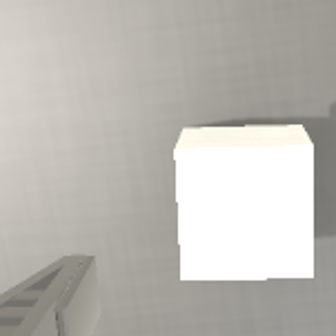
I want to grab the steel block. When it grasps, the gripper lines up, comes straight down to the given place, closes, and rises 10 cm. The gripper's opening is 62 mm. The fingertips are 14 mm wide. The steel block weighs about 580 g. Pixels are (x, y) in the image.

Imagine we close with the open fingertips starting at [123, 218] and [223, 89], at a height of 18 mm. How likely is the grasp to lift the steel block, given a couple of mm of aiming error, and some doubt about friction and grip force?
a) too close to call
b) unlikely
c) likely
b
